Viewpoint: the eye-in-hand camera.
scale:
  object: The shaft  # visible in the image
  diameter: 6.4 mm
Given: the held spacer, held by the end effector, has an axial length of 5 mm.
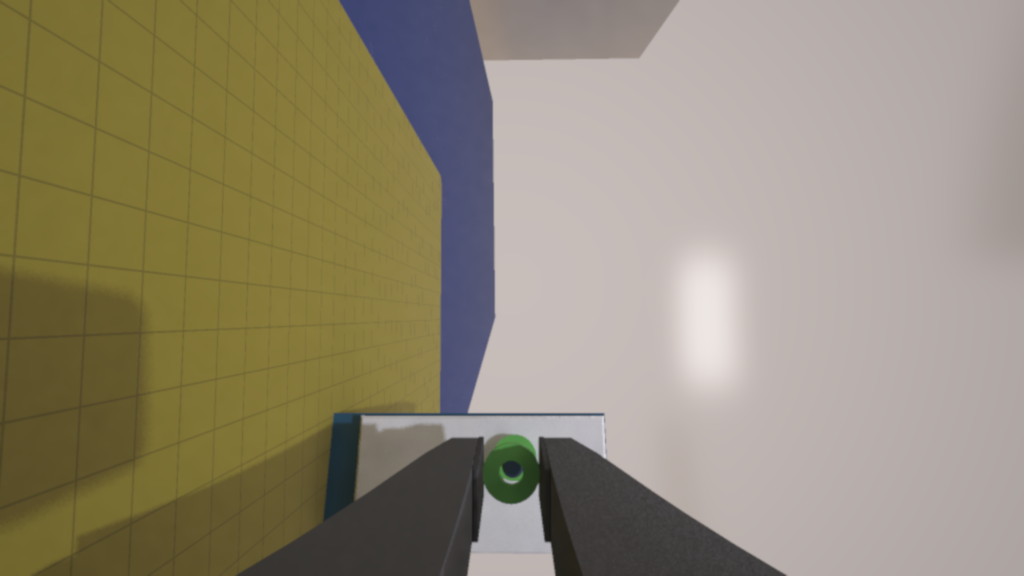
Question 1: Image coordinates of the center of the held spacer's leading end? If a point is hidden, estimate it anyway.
x=511, y=470

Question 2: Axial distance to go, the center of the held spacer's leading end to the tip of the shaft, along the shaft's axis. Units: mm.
Unclear when looking along the axis: probably 0 to 7 mm. A look from the side would settle it.

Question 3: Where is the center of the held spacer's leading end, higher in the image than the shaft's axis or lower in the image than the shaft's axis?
lower

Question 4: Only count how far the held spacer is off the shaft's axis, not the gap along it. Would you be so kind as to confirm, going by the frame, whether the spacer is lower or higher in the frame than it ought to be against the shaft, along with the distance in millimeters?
Lower, 0.8 mm

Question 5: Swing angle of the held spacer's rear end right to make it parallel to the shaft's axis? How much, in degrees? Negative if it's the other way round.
1

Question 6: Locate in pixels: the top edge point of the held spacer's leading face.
x=511, y=441

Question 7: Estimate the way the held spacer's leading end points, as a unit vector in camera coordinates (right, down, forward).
[0.03, 0.23, 0.97]

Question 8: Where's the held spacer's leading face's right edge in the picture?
x=539, y=470

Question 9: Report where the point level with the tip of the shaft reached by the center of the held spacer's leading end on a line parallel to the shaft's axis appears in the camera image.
x=511, y=469

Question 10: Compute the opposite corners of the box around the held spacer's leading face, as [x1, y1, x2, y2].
[484, 442, 539, 500]

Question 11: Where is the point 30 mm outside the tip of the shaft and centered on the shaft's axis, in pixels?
x=510, y=479

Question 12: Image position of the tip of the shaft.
x=512, y=466

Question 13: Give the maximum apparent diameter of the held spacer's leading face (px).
59 px

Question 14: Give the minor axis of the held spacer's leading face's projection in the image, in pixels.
55 px
